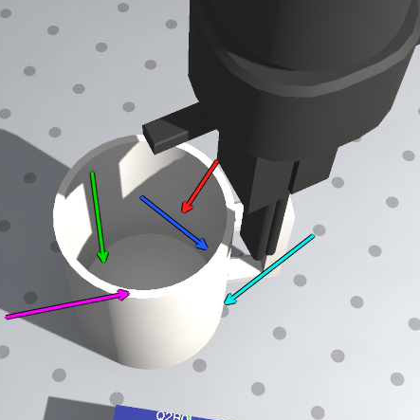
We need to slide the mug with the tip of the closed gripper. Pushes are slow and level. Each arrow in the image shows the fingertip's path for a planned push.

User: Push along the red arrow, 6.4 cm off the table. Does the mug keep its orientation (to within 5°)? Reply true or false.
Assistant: true
